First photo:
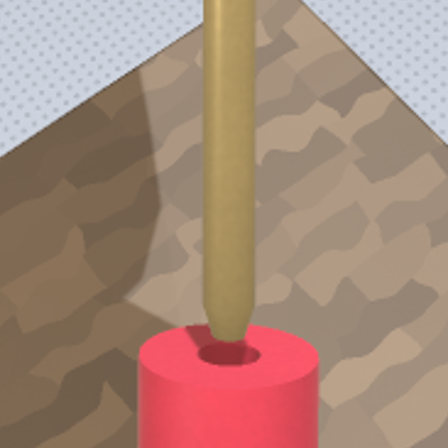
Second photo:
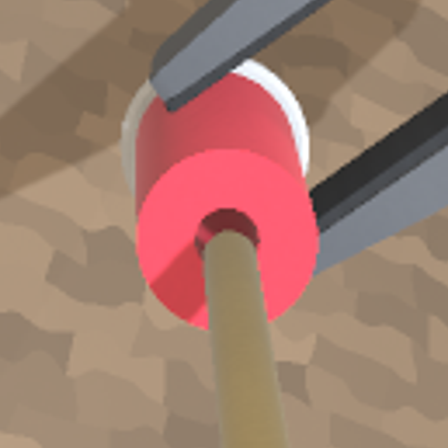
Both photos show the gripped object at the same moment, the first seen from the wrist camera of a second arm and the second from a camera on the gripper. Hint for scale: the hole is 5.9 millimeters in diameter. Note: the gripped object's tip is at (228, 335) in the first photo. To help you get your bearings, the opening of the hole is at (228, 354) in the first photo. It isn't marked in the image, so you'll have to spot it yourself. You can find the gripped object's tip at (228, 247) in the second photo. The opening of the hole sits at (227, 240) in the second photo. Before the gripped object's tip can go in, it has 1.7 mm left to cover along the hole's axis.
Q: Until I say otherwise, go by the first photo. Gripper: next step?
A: It's lined up and straight, so guide it straight in.
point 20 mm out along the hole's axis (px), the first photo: (229, 137)
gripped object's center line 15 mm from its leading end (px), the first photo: (229, 172)
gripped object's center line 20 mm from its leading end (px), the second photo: (240, 335)
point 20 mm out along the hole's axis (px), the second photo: (239, 327)
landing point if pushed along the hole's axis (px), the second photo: (227, 240)
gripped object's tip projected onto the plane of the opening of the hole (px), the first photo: (228, 354)
